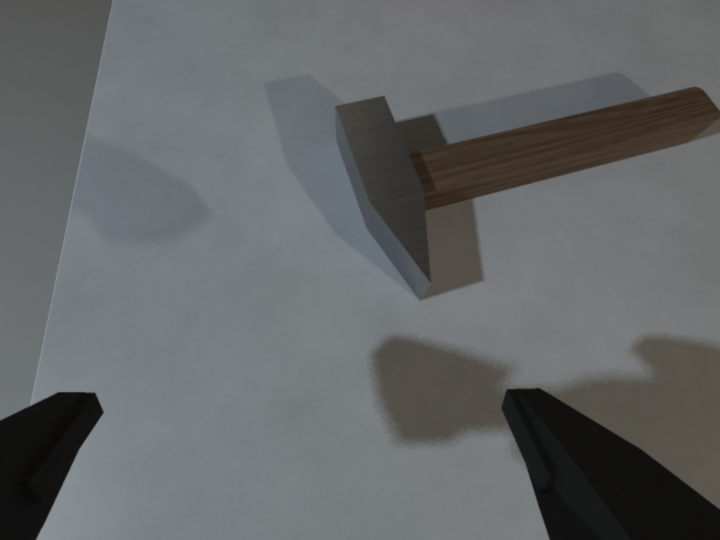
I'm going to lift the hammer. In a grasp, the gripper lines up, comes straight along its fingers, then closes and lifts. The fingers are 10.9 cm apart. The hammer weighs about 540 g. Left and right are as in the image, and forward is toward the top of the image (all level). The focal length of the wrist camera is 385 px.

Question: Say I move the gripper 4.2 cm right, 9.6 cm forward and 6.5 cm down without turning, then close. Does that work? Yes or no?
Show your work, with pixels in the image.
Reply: Open fingertips: (301, 209) and (509, 211)
Their height above the table: 1.0 cm
Way in: clear.
The fingers overlap it by 3.1 cm from their tips.
Width at the pads: 2.8 cm
Once gripped, the pads press on it about 10° from head-on.
Weight: about 540 g
Center of mass: (402, 177)
The pads can hold that.
Answer: Yes

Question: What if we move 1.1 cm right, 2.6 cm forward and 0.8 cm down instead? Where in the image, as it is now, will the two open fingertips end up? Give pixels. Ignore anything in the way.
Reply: (173, 313) and (518, 313)

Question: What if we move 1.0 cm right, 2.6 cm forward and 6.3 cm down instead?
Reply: (221, 343) and (464, 343)
